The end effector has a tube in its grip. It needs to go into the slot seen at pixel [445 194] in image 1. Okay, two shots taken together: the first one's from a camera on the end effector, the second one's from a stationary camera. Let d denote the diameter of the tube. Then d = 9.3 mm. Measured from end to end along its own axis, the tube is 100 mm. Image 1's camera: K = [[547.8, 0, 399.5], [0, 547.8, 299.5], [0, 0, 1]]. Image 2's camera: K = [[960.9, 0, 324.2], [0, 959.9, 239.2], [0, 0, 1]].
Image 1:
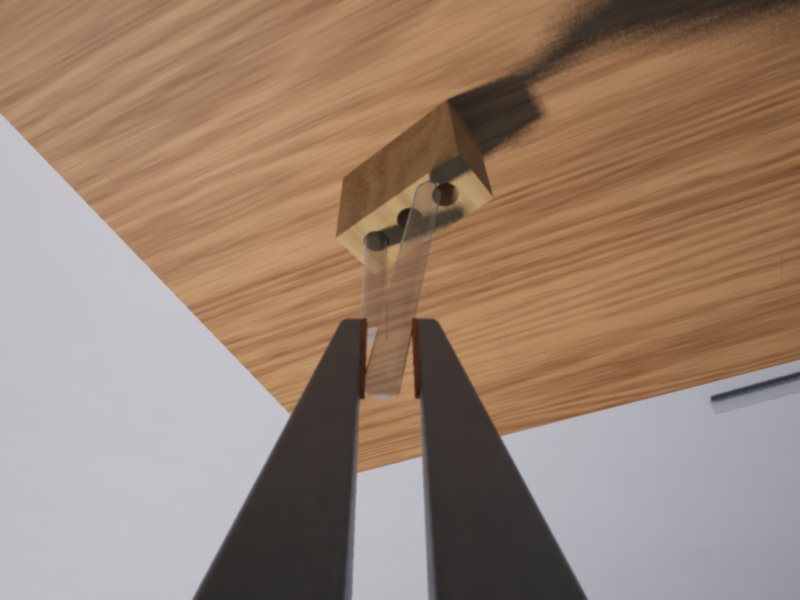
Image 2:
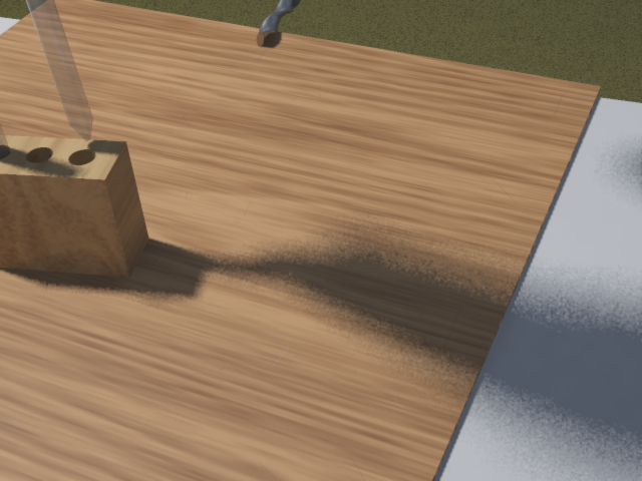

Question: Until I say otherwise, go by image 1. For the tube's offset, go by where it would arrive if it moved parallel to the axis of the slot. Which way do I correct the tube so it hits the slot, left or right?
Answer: right

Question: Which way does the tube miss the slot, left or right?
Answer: left

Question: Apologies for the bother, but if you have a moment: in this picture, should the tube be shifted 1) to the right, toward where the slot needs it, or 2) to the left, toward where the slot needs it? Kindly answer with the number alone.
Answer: 1

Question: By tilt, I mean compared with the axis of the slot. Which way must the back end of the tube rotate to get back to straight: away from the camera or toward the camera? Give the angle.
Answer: Away from the camera, 2°

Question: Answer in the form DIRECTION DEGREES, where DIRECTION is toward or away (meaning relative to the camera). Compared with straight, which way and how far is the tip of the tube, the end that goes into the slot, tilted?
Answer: away 2

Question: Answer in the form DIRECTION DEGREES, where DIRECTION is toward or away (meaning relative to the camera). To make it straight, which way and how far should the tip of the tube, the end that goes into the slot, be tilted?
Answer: toward 2

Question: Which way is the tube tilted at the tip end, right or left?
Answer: Right

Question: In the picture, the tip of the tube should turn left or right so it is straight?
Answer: left

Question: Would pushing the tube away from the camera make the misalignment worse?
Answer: No

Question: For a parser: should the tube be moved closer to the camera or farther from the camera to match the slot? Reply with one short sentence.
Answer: It should be moved farther from the camera.
